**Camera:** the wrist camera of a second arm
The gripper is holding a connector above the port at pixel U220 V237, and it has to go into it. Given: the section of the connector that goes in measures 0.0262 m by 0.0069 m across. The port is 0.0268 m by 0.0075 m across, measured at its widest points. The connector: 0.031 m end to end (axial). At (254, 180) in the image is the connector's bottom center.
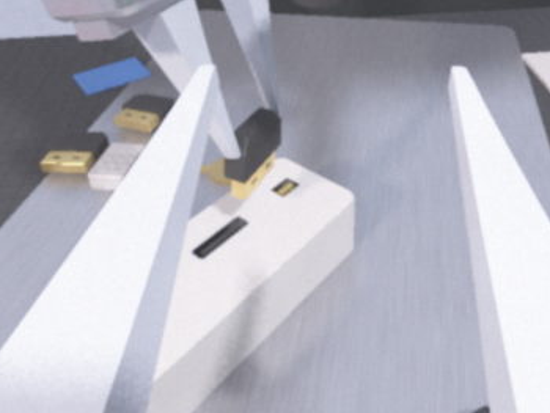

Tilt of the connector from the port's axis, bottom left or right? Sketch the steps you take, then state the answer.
Bottom at (254, 180)
30 mm back along its center line: (253, 123)
If it were straight, that would be at (247, 123)
The difference has a component of 6.0 px right
At about 2.48 px/mm, that's 6.0 / 2.48 = 2.4 mm
Its back end leans asin(2.4 / 30) = 5° that way, so its bottom points left
So: Left
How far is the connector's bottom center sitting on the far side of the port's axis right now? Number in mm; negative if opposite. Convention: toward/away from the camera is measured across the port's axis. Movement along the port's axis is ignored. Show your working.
Bottom at (254, 180), port at (220, 237)
Gap along the axis ≈ 21.2 mm
Pushed straight in, it lands at (257, 216)
Its miss has a component of 13.7 px away from the camera
Scale that way ≈ 1.58 px/mm
Offset = 13.7 / 1.58 = 8.7 mm
So: +8.7
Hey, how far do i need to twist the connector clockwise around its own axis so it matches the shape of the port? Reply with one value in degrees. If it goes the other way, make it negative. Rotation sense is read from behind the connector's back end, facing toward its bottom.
+16
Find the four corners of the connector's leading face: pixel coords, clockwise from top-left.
(262, 161), (275, 165), (245, 201), (230, 195)
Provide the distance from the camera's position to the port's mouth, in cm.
26.8 cm
